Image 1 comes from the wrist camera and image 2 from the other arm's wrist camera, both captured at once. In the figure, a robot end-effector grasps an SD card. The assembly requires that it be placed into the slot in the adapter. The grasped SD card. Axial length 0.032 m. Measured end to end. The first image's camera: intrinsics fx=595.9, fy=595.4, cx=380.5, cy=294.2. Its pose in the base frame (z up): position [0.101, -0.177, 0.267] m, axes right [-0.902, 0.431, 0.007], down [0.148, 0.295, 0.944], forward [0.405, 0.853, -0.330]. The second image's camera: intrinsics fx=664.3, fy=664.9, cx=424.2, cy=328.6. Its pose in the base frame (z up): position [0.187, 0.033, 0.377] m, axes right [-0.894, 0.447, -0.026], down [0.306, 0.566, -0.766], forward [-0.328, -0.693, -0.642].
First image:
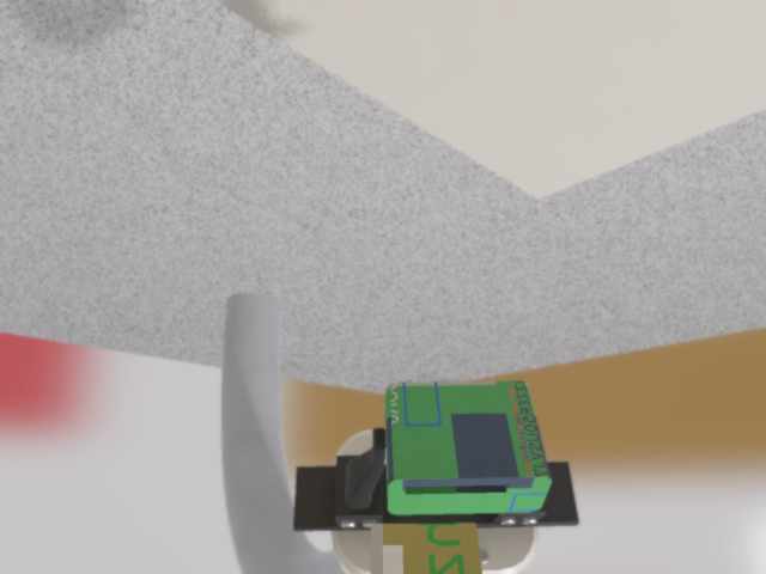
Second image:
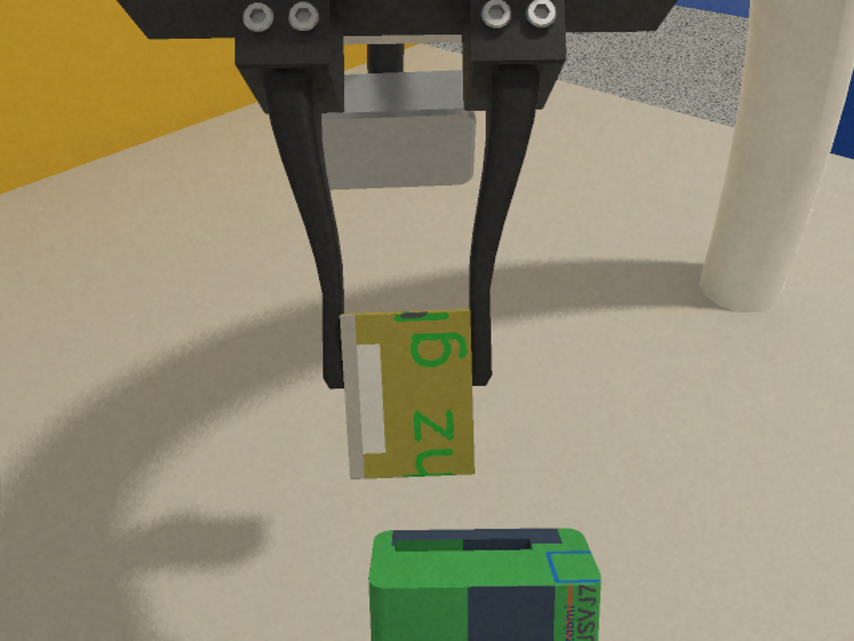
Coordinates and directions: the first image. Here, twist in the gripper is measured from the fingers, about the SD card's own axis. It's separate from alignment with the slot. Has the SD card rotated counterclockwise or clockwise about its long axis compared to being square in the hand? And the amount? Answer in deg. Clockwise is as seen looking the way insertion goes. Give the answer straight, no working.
0°
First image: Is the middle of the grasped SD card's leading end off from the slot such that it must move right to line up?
Yes
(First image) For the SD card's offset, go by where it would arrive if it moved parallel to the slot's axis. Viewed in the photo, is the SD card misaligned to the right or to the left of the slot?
Left
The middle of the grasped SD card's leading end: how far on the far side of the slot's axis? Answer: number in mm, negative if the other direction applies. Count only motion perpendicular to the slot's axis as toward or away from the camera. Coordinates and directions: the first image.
-6.9
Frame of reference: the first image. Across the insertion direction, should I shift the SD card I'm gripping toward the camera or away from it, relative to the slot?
I should shift it away from the camera.
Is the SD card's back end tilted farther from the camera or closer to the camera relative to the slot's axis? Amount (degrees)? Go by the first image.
Closer, 4°
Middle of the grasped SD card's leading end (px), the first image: x=423, y=525
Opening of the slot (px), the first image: x=456, y=489
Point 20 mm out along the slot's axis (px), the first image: x=466, y=571
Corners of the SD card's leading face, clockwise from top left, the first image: x=371, y=523, x=476, y=522, x=475, y=527, x=371, y=527
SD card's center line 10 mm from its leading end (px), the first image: x=425, y=568
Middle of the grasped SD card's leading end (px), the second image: x=412, y=475
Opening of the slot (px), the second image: x=463, y=545
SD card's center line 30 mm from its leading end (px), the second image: x=405, y=322
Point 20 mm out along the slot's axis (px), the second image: x=462, y=446
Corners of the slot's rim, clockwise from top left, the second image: x=395, y=540, x=529, y=538, x=532, y=549, x=394, y=551
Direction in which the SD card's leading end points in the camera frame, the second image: [0.04, 0.98, 0.17]
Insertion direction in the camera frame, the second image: [0.02, 0.97, 0.23]
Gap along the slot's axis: 11.7 mm
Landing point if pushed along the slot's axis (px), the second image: x=413, y=529
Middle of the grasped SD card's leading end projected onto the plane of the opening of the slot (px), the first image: x=419, y=478
